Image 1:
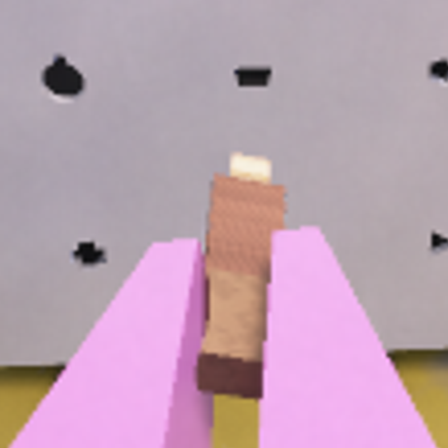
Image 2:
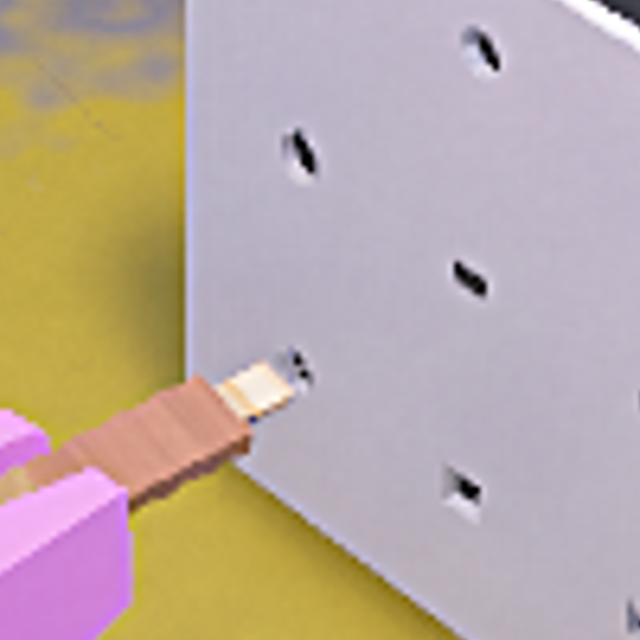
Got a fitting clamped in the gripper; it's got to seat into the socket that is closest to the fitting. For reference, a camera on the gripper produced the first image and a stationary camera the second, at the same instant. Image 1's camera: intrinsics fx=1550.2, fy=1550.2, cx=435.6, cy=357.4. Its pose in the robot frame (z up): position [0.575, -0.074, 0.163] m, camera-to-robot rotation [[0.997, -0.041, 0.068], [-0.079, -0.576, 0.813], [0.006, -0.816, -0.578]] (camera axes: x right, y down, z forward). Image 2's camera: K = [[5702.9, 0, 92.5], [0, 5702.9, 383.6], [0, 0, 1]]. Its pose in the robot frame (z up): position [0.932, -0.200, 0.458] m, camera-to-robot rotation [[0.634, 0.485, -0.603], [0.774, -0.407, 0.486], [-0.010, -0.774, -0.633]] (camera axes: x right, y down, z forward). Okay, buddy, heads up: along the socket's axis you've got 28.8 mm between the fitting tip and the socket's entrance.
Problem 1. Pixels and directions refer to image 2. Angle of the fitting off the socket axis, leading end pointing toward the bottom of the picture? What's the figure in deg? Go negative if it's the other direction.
0

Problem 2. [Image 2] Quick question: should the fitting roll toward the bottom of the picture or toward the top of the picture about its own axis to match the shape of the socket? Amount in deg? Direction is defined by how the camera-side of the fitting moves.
Can't tell exactly from this view: probably between 26 degrees up and 3 degrees down. A closer look or another angle would help.

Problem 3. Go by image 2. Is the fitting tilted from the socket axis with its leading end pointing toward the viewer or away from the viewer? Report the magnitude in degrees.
0 degrees

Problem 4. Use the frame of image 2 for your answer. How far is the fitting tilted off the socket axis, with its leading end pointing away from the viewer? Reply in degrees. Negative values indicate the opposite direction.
0
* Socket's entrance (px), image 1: (253, 77)
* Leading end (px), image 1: (249, 164)
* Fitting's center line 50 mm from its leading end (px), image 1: (236, 370)
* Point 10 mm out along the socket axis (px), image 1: (252, 105)
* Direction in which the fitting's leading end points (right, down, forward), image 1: [-0.07, -0.58, 0.81]
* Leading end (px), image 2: (277, 384)
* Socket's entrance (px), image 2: (470, 280)
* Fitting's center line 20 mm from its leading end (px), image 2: (136, 458)
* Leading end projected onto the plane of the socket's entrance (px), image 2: (470, 281)
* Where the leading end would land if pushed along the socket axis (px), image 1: (253, 77)

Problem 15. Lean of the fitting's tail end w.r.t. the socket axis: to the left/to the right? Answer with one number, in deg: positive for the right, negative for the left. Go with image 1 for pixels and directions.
-1

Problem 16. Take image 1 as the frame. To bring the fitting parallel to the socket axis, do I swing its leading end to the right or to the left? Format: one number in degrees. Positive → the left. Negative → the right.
1
